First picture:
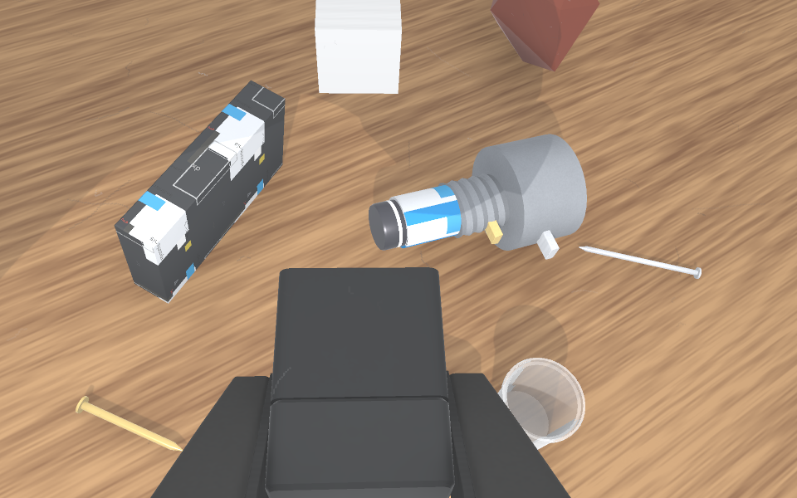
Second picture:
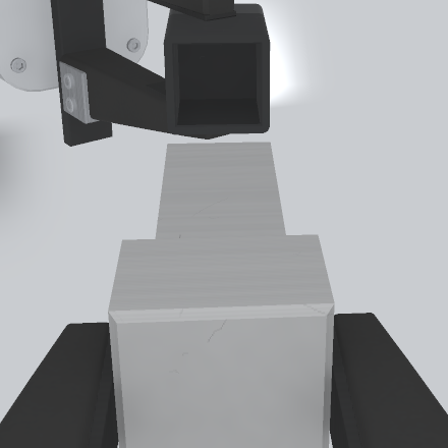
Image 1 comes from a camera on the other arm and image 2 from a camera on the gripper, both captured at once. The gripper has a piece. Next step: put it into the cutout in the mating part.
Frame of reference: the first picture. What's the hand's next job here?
It's lined up and straight, so slide it straight in.
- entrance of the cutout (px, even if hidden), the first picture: (359, 306)
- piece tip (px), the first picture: (358, 63)
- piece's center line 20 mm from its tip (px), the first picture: (358, 4)
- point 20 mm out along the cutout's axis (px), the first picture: (359, 212)
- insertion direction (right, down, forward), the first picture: [0.03, 0.84, -0.55]
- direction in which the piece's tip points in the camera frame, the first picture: [0.03, 0.84, -0.55]
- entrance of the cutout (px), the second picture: (218, 85)
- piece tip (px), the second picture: (220, 189)
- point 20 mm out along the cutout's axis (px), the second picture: (218, 113)
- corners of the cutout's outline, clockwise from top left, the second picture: (173, 44), (260, 44), (260, 124), (177, 125)
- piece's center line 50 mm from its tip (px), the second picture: (223, 353)
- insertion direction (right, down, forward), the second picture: [-0.09, -0.39, 0.92]
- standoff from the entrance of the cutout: 60.6 mm
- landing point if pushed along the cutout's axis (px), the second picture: (218, 85)
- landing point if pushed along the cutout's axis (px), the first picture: (359, 306)
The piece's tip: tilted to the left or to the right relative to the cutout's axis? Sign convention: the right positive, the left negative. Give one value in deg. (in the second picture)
0
